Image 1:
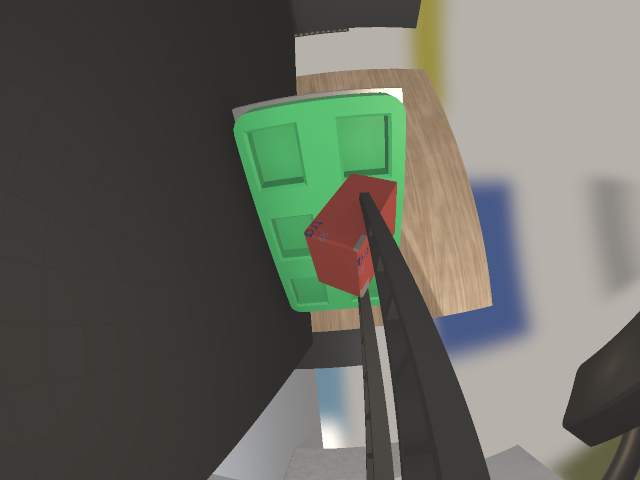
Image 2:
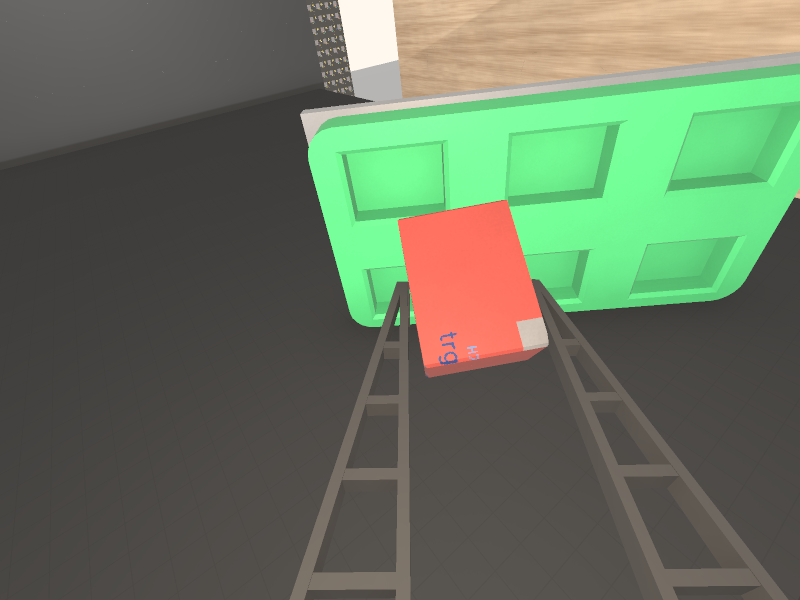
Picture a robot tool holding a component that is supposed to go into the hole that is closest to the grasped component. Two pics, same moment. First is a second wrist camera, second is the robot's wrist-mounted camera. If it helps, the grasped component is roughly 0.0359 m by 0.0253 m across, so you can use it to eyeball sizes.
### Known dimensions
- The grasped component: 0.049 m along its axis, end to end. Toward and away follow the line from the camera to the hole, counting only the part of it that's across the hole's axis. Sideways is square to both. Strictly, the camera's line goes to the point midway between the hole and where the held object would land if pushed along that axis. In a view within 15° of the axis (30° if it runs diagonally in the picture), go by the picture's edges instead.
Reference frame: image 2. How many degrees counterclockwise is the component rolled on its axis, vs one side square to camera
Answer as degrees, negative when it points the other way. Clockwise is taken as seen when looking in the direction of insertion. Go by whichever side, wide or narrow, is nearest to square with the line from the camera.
-9

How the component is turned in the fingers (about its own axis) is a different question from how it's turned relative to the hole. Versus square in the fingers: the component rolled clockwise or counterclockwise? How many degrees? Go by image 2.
counterclockwise, 3°

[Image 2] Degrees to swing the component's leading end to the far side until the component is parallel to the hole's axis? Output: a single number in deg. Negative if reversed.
31
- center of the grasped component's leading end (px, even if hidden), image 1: (375, 203)
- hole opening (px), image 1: (365, 148)
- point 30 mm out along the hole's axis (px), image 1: (374, 166)
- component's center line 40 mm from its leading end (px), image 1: (343, 254)
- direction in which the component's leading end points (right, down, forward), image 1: [0.49, -0.68, 0.54]
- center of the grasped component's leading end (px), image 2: (450, 227)
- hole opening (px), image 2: (396, 187)
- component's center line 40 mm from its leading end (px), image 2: (475, 336)
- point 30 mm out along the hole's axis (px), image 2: (394, 221)
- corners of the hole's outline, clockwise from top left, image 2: (340, 156), (443, 145), (446, 215), (355, 223)
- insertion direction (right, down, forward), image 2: [0.00, -0.64, 0.77]
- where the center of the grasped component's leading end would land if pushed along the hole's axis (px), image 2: (442, 185)
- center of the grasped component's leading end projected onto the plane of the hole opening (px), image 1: (365, 175)
